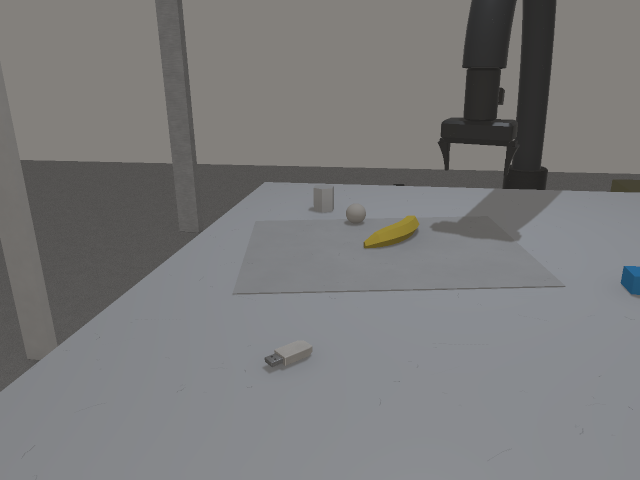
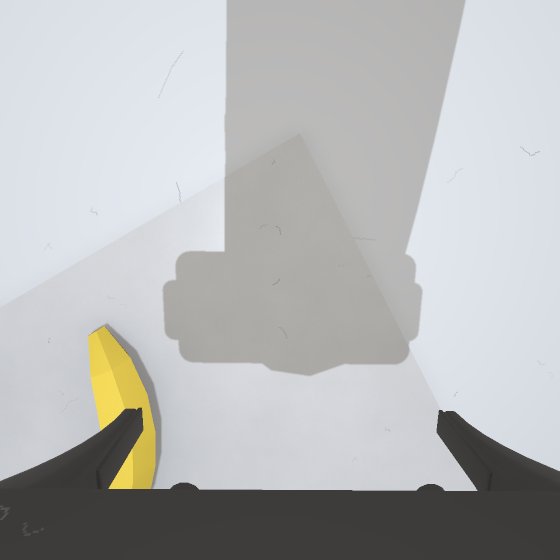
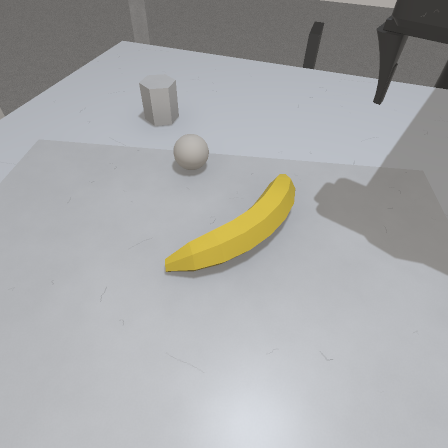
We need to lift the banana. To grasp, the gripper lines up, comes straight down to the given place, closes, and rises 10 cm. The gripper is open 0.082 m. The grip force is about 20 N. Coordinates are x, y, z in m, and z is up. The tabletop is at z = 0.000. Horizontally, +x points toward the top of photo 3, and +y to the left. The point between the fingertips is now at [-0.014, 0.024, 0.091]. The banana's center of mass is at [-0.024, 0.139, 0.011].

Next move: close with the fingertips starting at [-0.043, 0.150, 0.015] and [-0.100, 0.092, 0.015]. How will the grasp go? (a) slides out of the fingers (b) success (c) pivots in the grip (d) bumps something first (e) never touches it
d
